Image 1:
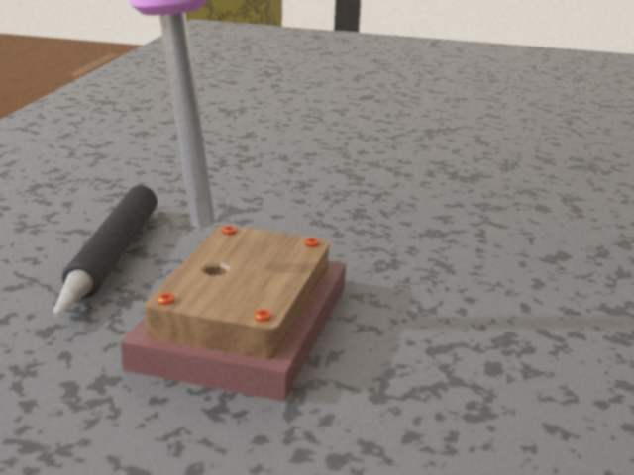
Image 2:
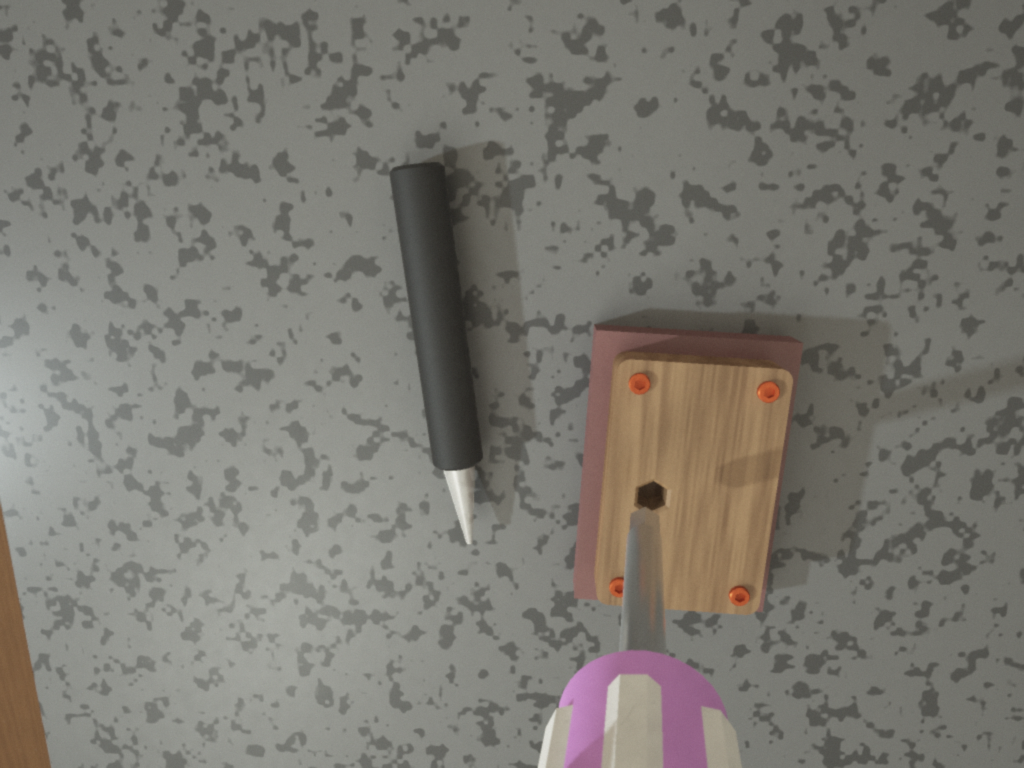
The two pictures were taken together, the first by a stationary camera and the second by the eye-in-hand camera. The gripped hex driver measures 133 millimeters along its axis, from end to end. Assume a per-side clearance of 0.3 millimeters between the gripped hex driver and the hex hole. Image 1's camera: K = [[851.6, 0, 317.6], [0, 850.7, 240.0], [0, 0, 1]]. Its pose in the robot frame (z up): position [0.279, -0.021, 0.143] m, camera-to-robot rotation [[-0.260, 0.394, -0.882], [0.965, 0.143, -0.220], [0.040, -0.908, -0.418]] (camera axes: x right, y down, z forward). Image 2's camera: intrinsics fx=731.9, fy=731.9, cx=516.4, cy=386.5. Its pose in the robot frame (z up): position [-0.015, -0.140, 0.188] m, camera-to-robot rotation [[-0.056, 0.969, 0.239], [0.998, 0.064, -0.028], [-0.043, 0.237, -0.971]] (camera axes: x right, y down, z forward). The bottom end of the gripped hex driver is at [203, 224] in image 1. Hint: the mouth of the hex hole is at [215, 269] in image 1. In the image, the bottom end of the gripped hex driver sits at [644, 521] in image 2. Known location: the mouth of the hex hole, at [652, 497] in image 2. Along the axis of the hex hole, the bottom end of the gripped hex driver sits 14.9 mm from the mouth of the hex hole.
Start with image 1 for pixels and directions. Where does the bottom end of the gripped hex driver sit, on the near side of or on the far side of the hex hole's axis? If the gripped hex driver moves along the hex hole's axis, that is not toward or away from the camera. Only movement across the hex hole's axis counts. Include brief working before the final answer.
Image 1: tip at [203, 224], hex hole at [215, 269]
Image 2: tip at [644, 521], hex hole at [652, 497]
Let g be the gap along the axis, d the offset away from image 1's camera, and s the offset to the right in image 1
s ≈ -3.6 mm
In image 1 it looks 14.0 mm out along the axis: 0.89 g + 0.45 d = 14.0
In image 2 it looks 4.4 mm out along the axis: 0.4 g - 0.92 d + 0.03 s = 4.4
Solving: g = 14.9 mm, d = 1.6 mm
So: far side
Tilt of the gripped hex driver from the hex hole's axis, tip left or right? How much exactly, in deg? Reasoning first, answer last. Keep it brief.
Tip at [203, 224]
50 mm back along its center line: [179, 64]
If it were straight, that would be at [200, 65]
The difference has a component of 21.1 px left
At about 3.5 px/mm, that's 21.1 / 3.5 = 6.0 mm
Its rear end leans asin(6.0 / 50) = 7° that way, so its tip points right
So: right, 7°
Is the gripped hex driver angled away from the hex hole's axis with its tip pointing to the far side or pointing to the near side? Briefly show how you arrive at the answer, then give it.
If it were straight, the gripped hex driver would be seen about 66° from end-on
It's seen about 69° from end-on
Its rear end leans 69 - 66 = 3° to the far side, so its tip points to the near side
So: near side
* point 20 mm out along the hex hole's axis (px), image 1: [214, 211]
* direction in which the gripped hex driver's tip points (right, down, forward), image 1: [0.09, 0.92, 0.39]
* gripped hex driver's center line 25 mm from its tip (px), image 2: [643, 574]
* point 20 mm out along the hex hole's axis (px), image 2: [665, 532]
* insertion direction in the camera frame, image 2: [0.04, -0.24, 0.97]
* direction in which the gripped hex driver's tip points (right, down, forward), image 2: [0.17, -0.23, 0.96]
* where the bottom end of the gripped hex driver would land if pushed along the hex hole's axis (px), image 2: [636, 496]
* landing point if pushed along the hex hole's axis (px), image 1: [204, 267]
